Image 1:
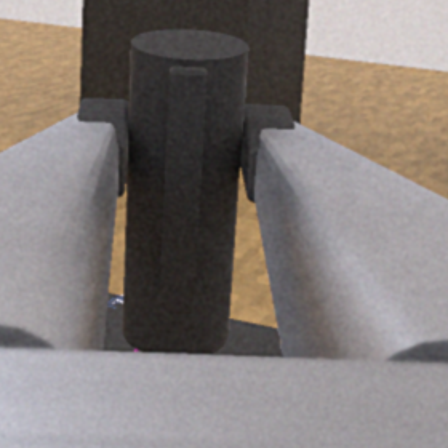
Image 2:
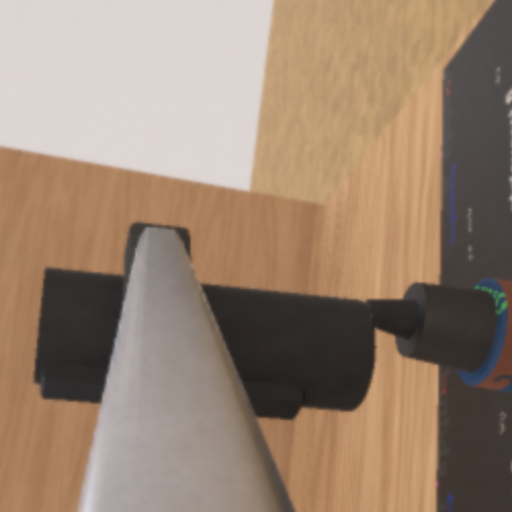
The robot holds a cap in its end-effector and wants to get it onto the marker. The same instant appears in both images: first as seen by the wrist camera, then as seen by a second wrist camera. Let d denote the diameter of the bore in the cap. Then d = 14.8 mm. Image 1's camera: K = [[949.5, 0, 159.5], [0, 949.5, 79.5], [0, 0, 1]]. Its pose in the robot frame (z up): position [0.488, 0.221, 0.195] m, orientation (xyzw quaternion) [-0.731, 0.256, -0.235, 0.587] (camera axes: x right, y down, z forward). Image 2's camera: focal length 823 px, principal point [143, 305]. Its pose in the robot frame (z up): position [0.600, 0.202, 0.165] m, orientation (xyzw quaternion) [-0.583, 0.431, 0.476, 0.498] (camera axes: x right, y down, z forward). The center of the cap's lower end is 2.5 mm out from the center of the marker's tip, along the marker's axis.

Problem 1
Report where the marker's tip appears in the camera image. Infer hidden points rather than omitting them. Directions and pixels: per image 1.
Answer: [175, 320]
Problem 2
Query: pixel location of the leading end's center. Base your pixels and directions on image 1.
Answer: [175, 331]
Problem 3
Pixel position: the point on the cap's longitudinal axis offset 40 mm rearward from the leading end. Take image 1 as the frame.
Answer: [187, 90]
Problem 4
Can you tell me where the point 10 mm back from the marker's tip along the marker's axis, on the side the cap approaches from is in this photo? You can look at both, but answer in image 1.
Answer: [177, 264]
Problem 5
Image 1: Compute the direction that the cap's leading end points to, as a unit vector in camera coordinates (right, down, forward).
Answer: [-0.04, 0.96, 0.29]
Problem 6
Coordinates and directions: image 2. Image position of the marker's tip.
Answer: [365, 311]
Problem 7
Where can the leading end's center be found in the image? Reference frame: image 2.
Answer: [354, 355]
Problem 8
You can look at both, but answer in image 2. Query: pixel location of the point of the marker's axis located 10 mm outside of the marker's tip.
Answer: [303, 300]
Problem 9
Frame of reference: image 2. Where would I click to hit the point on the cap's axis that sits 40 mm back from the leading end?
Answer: [88, 330]
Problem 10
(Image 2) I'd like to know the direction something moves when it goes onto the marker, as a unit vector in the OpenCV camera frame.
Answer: [0.98, 0.17, 0.05]
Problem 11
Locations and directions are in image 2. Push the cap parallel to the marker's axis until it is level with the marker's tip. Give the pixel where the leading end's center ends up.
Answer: [370, 358]
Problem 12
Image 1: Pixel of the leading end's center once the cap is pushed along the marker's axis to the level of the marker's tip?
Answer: [174, 346]
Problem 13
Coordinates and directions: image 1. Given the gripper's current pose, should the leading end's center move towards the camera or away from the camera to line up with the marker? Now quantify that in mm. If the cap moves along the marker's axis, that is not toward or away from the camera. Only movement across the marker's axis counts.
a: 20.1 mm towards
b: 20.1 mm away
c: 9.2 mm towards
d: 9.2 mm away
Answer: d
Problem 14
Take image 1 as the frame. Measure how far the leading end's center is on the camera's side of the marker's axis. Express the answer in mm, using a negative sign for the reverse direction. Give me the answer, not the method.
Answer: 9.2
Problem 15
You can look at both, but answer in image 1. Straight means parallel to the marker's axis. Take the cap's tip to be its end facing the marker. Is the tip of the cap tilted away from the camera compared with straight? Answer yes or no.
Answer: yes
